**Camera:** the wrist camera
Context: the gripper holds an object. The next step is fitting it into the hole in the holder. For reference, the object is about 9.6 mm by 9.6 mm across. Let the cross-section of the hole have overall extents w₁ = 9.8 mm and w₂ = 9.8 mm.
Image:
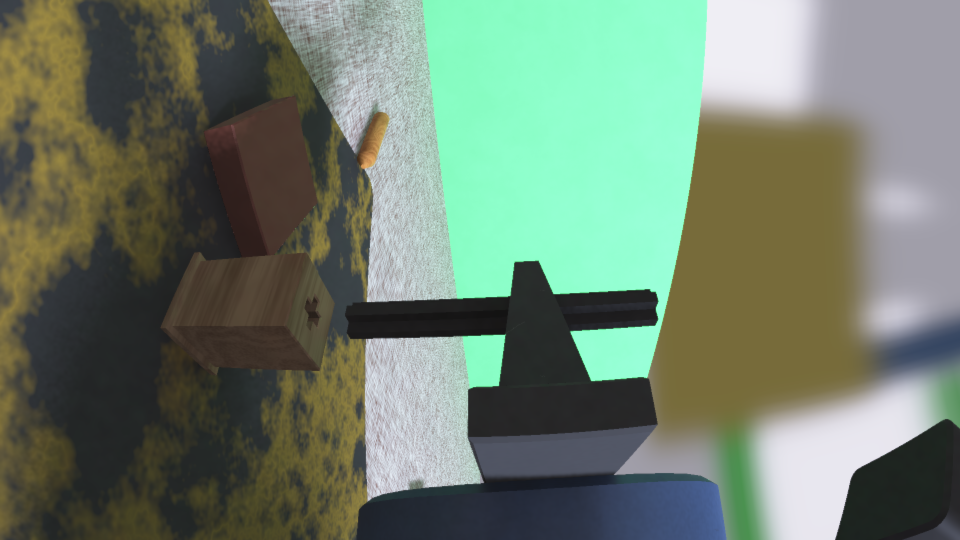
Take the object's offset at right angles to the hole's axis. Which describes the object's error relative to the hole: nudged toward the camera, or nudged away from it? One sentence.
It's nudged toward the camera.
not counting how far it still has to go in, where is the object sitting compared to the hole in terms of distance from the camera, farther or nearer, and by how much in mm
nearer, 2 mm
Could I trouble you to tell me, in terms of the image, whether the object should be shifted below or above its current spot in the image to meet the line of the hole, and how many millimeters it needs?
Above, 2 mm
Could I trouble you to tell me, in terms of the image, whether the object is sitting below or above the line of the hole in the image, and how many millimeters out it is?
Below, 2 mm
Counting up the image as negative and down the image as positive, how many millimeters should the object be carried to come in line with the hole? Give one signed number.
-2 mm
